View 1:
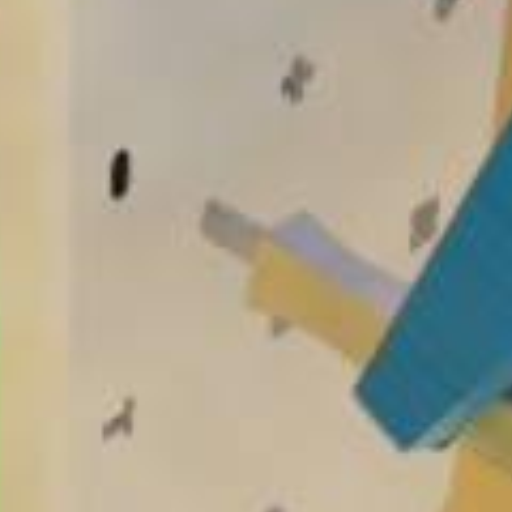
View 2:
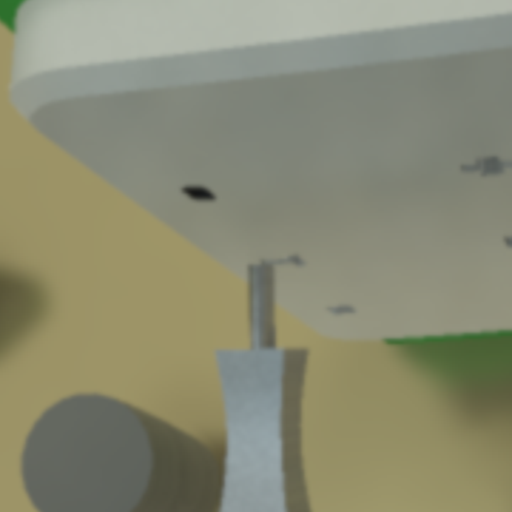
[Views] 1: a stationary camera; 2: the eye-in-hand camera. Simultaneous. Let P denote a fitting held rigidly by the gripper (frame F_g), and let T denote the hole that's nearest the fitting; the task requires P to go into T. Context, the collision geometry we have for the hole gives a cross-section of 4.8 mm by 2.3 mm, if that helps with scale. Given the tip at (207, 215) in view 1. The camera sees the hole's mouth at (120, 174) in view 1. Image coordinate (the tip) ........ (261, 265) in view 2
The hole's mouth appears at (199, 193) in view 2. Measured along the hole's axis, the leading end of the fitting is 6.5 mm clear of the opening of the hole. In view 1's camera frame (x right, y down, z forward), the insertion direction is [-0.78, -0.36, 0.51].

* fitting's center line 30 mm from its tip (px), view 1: (462, 375)
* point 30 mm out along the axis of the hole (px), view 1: (386, 278)
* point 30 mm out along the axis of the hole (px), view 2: (190, 502)
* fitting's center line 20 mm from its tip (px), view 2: (265, 469)
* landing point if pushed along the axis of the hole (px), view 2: (261, 201)
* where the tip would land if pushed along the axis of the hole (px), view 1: (153, 194)
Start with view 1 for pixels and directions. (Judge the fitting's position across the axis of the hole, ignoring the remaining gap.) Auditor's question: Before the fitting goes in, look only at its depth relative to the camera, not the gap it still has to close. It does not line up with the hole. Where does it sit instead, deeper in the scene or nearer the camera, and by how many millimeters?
Deeper in the scene, 6.5 mm
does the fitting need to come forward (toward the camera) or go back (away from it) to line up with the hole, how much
forward, 6.5 mm
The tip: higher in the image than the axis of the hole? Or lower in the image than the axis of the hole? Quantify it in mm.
lower, 0.6 mm
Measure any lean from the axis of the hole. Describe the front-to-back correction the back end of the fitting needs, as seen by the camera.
Leaning toward the camera
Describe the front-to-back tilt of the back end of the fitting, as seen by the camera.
Leaning away from the camera
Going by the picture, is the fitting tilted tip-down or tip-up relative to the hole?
tip-up
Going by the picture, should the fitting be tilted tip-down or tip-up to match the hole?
tip-down
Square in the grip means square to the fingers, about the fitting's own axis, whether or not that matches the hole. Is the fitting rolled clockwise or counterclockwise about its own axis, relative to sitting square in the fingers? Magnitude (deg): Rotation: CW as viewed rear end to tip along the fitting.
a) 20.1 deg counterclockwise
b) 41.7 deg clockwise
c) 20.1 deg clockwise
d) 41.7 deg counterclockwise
a
